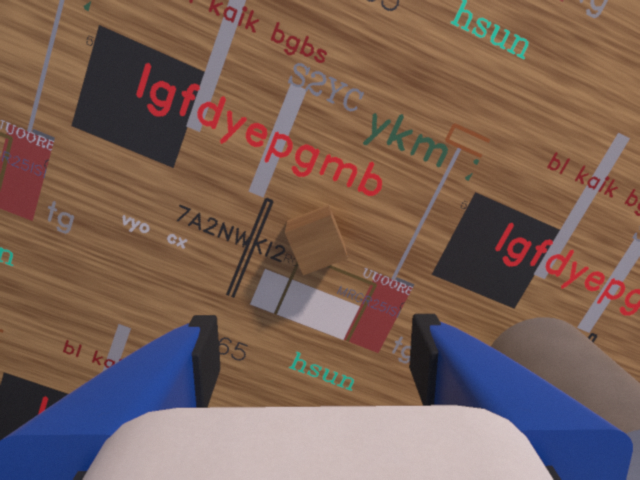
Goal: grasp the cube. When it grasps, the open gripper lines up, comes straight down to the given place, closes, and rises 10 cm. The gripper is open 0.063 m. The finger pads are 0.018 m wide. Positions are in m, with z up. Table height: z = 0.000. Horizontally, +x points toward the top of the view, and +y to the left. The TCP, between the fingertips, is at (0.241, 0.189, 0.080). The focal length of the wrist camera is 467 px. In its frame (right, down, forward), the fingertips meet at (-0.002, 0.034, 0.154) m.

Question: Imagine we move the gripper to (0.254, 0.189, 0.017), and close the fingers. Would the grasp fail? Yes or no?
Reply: No
